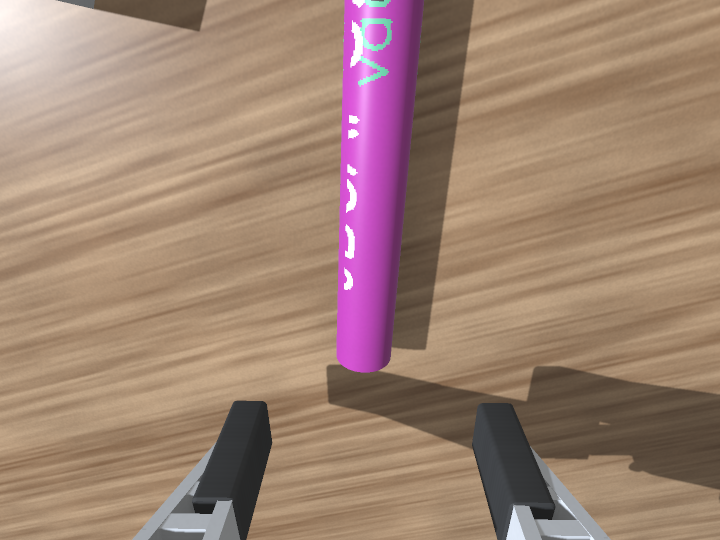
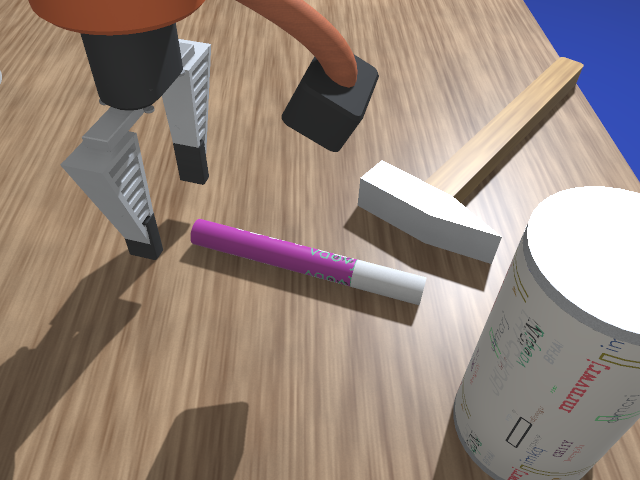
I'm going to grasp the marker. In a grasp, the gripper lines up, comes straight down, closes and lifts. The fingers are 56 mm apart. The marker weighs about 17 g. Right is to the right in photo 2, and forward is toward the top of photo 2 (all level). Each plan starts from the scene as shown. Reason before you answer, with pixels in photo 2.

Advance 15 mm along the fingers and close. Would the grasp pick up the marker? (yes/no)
Open fingertips: [155, 263] and [194, 200]
Their height above the table: 8 mm
Way in: clear.
Between the pads: nothing. They close 5 mm to the side of it.
Answer: no

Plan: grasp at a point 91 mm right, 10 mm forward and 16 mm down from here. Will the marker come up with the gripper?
Open fingertips: [313, 254] and [335, 194]
Their height above the table: 7 mm
Way in: a finger hits the marker at [297, 249].
Answer: No.

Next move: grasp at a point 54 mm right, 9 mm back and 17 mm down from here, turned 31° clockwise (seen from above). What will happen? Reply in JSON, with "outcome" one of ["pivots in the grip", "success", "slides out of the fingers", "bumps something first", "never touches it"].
Open fingertips: [227, 270] and [298, 224]
Their height above the table: 5 mm
Way in: clear.
The fingers overlap it by 11 mm from their tips.
Width at the pads: 23 mm
Once gripped, the pads press on it head-on.
Weight: about 17 g
Center of mass: [305, 260], 31 mm horizontally from the middle of where it's gripped
The pads can hold that.
Answer: {"outcome": "success"}

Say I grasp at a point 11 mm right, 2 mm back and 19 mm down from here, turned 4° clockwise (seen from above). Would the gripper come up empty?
Open fingertips: [171, 269] and [214, 207]
Their height above the table: 4 mm
Way in: clear.
The fingers overlap it by 12 mm from their tips.
Width at the pads: 15 mm
Once gripped, the pads press on it head-on.
Weight: about 17 g
Center of mass: [305, 260], 69 mm horizontally from the middle of where it's gripped
The pads can hold that.
Answer: No

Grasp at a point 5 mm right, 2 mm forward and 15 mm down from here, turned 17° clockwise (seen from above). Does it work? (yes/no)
Open fingertips: [153, 256] and [214, 202]
Their height above the table: 8 mm
Way in: clear.
The fingers overlap it by 7 mm from their tips.
They only catch its edge, so the first finger pushes it aside.
Answer: no

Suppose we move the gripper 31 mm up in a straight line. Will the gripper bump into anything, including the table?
Path of the gripper's tip: [172, 212] to [163, 171]
Height above the table: 23 mm to 54 mm
Nothing is in the way.
Answer: No

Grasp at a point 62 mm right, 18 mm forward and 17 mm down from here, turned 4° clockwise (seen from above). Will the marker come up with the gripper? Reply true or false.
Open fingertips: [261, 245] and [294, 188]
Their height above the table: 5 mm
Way in: a finger hits the marker at [245, 235].
Answer: false

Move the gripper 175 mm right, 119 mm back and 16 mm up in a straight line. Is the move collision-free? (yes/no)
Path of the gripper's tip: [172, 212] to [525, 384]
Height above the table: 23 mm to 39 mm
After 82 mm, the body of the gripper hits the can at [547, 198].
Answer: no
